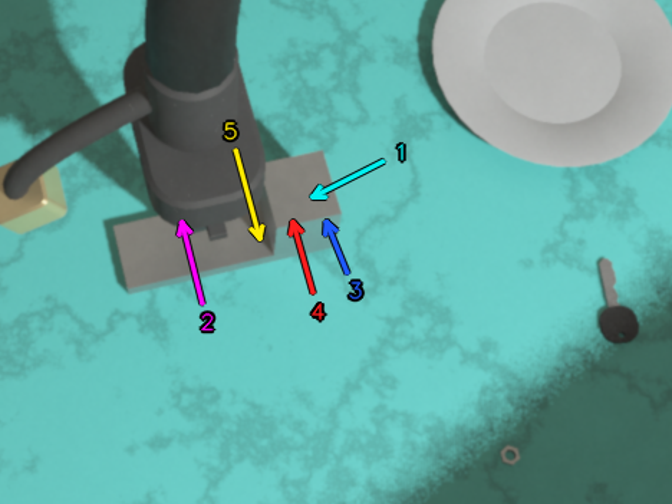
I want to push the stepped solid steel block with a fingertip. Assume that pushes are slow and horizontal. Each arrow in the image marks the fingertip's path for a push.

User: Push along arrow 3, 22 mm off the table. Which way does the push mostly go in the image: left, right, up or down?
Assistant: up

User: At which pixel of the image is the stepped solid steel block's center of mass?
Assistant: (265, 218)

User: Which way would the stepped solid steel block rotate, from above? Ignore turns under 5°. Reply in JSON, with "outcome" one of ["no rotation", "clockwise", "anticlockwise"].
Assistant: {"outcome": "anticlockwise"}
